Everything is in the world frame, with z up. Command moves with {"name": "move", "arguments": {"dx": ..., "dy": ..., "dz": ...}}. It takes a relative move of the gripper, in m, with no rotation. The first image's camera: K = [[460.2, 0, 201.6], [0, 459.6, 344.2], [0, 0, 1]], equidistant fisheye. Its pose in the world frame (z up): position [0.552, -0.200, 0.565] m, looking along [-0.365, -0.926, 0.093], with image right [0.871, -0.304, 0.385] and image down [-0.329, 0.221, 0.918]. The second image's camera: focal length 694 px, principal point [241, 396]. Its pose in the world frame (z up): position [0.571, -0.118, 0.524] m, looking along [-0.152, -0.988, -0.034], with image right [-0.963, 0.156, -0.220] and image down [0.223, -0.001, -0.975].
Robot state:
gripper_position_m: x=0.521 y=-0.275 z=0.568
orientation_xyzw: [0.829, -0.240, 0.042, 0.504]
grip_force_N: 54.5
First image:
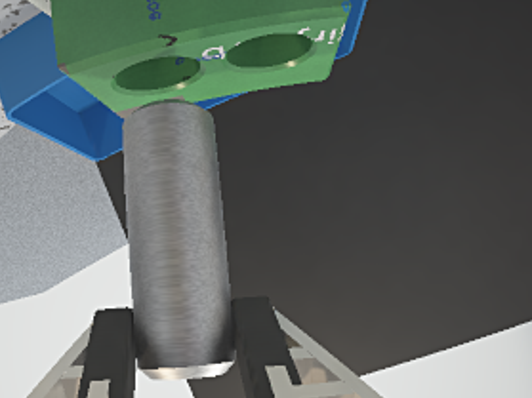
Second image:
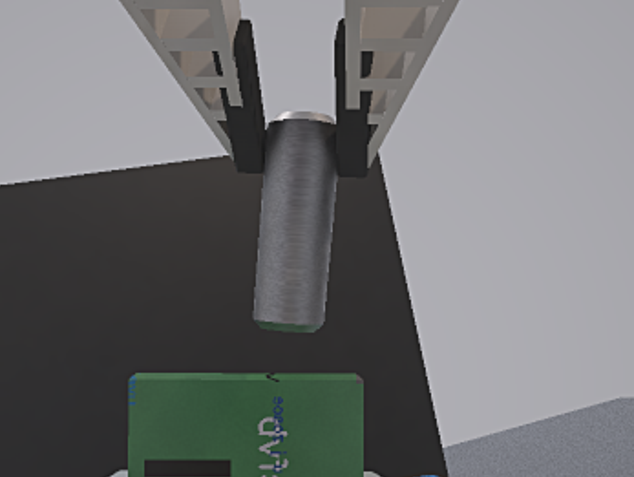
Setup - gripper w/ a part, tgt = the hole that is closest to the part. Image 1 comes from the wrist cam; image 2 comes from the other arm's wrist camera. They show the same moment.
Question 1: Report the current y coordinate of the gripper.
-0.275

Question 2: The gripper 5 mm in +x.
{"name": "move", "arguments": {"dx": 0.005, "dy": 0.000, "dz": 0.000}}
